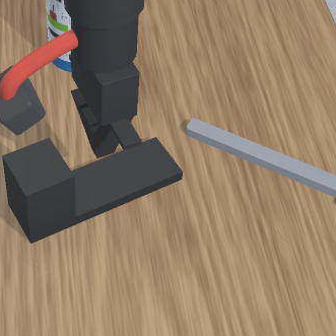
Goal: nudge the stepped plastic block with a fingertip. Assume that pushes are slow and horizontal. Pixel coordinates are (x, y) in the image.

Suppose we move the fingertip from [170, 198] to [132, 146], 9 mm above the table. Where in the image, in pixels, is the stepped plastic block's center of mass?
[64, 187]

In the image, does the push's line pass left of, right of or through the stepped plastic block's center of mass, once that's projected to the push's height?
Right of it

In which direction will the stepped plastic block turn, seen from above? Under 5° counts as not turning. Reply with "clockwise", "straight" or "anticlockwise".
anticlockwise
